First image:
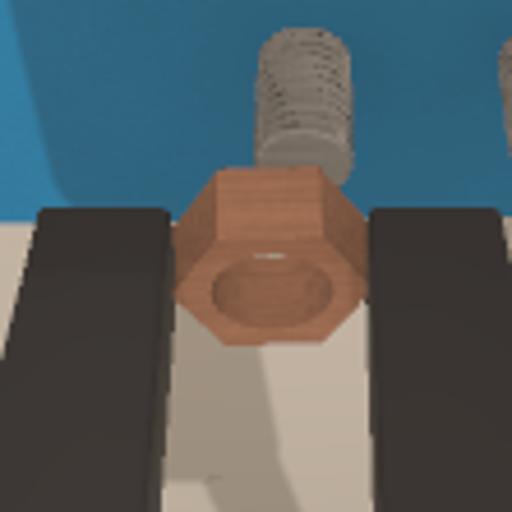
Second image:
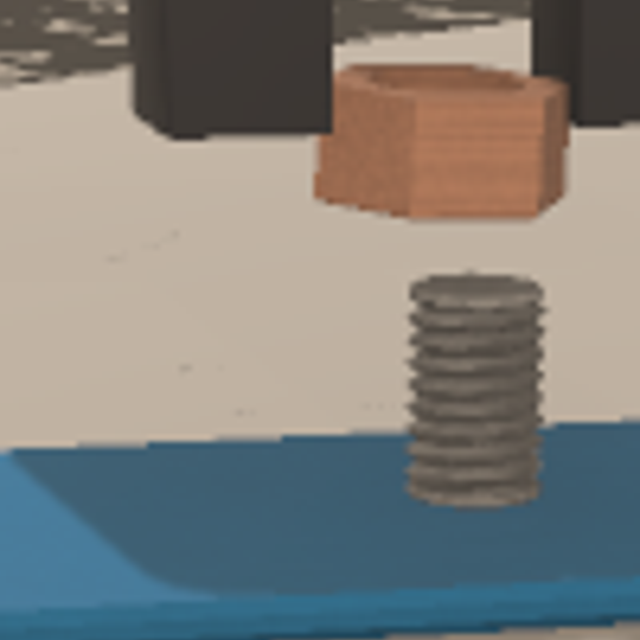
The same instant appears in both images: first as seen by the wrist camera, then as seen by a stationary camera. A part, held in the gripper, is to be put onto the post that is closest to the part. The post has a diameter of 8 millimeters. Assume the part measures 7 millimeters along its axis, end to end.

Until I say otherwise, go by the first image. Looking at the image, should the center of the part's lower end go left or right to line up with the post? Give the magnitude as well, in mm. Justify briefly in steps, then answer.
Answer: Leading end at (270, 221), post at (303, 166)
Gap along the axis ≈ 5.1 mm
Pushed straight on, it lands at (271, 172)
Its miss has a component of 31.9 px left
Scale that way ≈ 12.78 px/mm
Offset = 31.9 / 12.78 = 2.5 mm
=> 2.5 mm right
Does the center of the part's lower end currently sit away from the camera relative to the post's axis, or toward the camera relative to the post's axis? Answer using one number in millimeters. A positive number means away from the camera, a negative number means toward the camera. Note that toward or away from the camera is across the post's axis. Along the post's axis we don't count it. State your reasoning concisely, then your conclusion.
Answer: The first image: leading end at (270, 221), post at (303, 166)
The second image: leading end at (440, 201), post at (477, 285)
Let g be the gap along the axis, d the offset away from the first image's camera, and s the offset to the right in the first image
s ≈ -2.5 mm
In the first image it looks 4.2 mm out along the axis: 0.74 g + 0.67 d + 0.01 s = 4.2
In the second image it looks 4.7 mm out along the axis: 0.98 g - 0.18 d + 0.05 s = 4.7
Solving: g = 5.1 mm, d = 0.7 mm
=> 0.7
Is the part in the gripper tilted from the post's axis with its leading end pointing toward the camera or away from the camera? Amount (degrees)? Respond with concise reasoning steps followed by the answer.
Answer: If it were straight, the part would be seen about 50° from end-on
It's seen about 50° from end-on
Its tail end leans 50 - 50 = 0°
=> 0°
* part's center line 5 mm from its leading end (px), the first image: (271, 273)
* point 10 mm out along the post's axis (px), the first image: (303, 267)
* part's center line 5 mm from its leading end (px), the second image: (444, 113)
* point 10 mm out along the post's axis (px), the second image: (481, 111)
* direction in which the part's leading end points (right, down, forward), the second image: [-0.04, 0.98, 0.19]
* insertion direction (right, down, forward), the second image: [-0.01, 0.98, 0.20]
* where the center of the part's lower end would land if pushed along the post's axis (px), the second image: (438, 289)
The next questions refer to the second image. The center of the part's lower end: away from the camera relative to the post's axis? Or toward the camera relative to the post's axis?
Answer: toward
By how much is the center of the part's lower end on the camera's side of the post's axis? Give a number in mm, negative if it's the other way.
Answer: 1.4
